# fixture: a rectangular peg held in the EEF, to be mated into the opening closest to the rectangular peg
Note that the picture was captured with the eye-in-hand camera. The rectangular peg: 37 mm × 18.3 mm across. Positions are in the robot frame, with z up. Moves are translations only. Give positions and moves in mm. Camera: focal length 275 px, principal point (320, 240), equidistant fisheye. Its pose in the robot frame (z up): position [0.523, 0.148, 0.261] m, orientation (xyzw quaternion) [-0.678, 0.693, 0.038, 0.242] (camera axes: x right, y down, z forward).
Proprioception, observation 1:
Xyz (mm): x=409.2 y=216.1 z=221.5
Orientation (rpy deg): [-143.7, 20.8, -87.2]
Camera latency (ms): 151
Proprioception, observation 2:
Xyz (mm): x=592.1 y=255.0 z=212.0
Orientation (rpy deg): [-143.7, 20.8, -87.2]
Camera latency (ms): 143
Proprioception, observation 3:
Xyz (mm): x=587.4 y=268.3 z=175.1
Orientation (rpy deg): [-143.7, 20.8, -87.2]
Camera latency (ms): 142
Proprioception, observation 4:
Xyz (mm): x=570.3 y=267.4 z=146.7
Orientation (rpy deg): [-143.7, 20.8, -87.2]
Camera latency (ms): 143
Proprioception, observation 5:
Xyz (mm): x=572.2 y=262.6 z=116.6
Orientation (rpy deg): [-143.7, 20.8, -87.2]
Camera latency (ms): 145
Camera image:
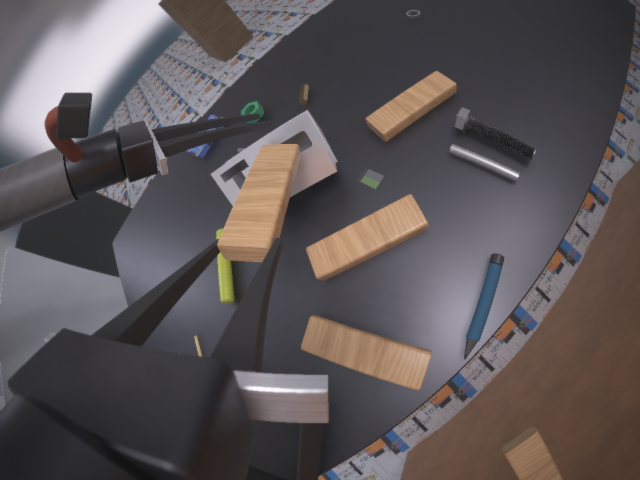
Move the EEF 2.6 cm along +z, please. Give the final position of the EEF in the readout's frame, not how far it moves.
x=572.2 y=262.6 z=142.6

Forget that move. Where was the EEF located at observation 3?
x=587.4 y=268.3 z=175.1

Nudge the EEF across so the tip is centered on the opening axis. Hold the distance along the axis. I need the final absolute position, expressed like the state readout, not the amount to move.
x=574.1 y=252.9 z=114.5
